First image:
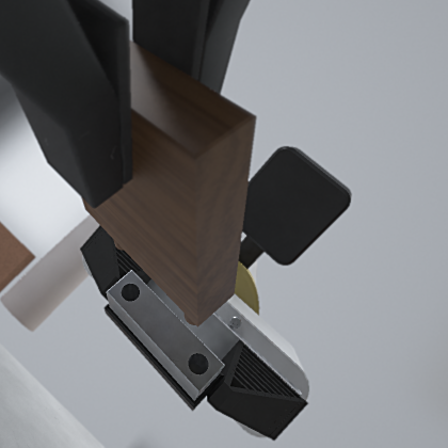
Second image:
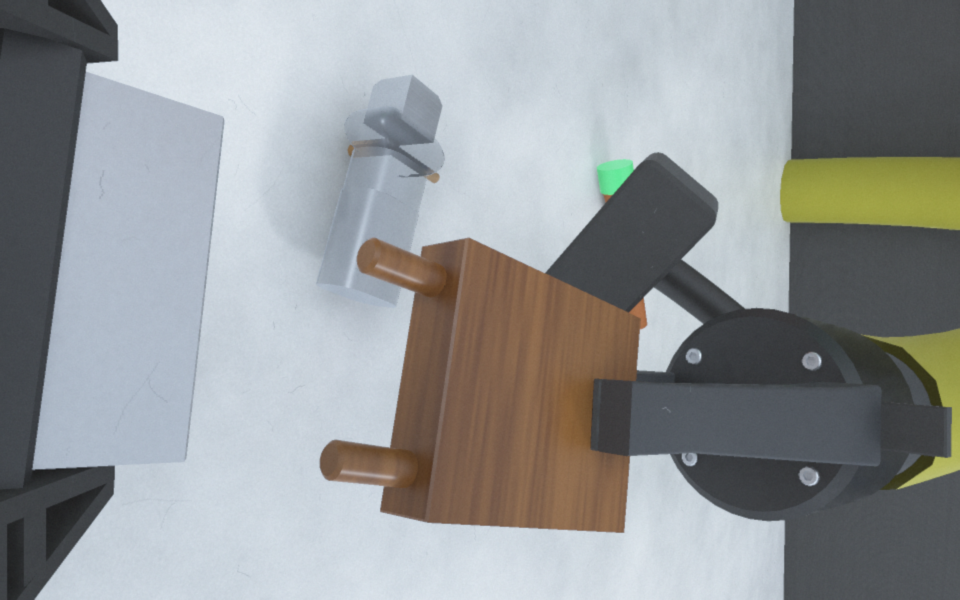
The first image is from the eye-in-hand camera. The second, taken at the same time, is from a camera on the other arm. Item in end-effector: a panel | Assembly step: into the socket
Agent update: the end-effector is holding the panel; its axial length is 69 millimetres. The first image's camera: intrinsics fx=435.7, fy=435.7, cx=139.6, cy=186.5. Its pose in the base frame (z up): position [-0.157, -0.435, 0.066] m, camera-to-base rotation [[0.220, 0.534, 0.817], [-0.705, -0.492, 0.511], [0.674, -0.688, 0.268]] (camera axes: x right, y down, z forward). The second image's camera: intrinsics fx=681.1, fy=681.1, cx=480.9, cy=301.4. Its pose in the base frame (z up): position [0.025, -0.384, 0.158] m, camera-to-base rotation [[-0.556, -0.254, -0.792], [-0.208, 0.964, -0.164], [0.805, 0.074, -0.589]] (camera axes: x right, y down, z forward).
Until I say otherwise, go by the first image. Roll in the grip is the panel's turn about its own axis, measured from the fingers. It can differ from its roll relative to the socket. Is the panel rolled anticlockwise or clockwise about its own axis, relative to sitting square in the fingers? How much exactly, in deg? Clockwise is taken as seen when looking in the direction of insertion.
Clockwise, 3°

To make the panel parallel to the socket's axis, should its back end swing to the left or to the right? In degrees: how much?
Right, 6°

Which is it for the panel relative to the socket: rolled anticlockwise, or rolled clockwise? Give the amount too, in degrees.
Clockwise, 3°

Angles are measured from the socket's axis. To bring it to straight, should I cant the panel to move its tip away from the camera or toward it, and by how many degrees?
Tip away from the camera, 6°

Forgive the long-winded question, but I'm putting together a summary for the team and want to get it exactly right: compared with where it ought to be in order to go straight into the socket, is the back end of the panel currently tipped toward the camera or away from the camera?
Away

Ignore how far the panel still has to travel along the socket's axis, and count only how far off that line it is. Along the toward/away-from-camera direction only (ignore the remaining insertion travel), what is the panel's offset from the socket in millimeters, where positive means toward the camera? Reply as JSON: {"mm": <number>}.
{"mm": -7.1}

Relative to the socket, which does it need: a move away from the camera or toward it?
toward
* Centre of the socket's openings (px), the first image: x=162, y=326
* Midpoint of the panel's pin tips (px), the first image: x=157, y=277
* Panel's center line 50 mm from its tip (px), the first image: x=136, y=151
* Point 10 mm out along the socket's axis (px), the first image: x=163, y=316
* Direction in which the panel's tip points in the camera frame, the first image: [0.11, 0.64, 0.76]
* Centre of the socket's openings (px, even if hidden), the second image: x=187, y=286
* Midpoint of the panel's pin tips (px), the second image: x=347, y=353
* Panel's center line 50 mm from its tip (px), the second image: x=556, y=406
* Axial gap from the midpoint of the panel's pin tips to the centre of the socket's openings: 22.4 mm
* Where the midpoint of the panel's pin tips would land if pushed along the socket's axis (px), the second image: x=193, y=340
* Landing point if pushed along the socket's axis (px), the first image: x=156, y=303
